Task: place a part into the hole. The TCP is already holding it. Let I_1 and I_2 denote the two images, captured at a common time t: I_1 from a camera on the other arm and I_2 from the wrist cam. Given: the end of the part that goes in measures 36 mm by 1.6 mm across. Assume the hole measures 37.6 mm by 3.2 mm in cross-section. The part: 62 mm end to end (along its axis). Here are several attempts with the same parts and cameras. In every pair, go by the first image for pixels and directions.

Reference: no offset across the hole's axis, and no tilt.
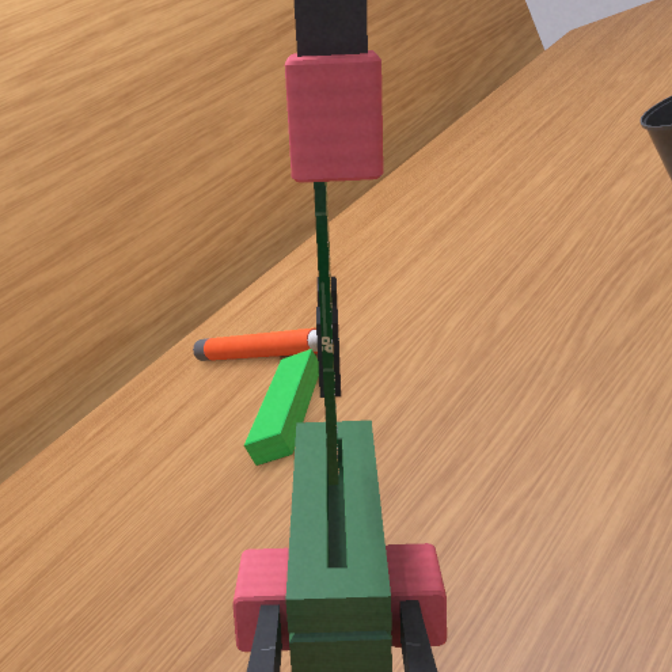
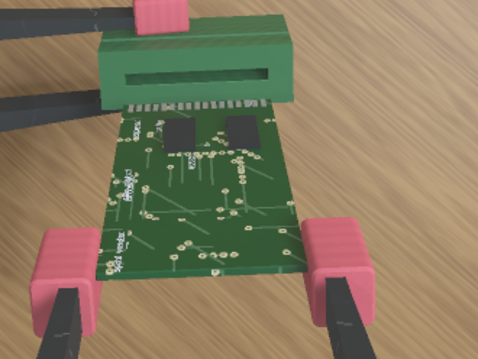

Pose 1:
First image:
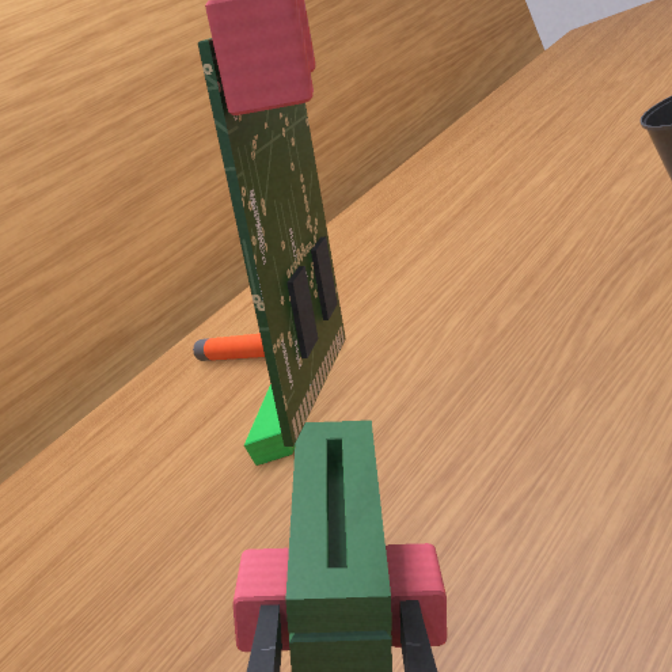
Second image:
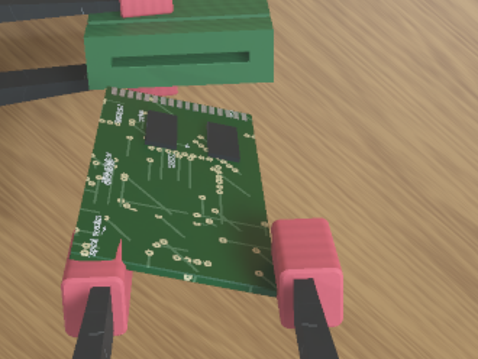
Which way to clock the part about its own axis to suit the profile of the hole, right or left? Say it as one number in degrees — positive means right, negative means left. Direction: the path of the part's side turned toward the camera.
+15
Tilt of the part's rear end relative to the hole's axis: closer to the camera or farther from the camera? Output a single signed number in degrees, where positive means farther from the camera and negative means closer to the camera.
0
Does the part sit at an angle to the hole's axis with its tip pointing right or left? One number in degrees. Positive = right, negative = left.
+7
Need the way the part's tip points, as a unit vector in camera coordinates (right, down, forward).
[0.16, 0.92, 0.35]
